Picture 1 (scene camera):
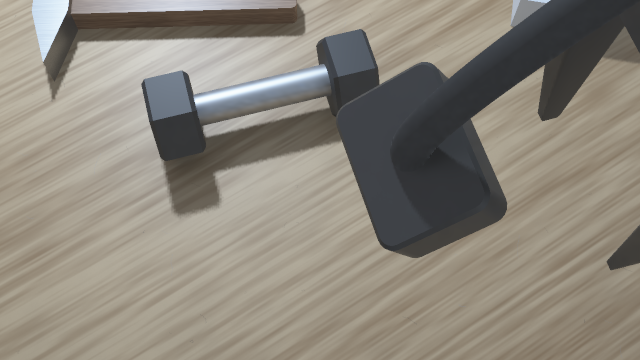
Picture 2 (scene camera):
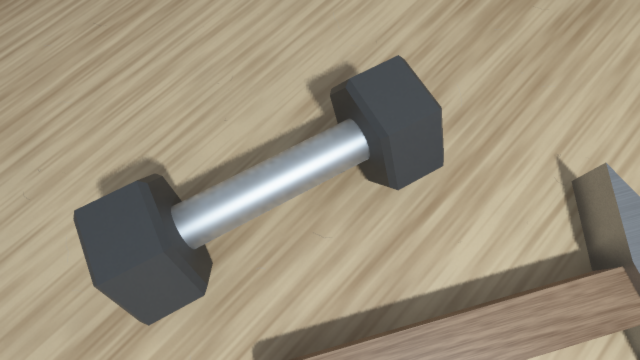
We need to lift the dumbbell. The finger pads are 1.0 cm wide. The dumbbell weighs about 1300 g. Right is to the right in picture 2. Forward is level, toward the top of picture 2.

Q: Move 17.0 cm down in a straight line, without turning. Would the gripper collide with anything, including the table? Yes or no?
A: No
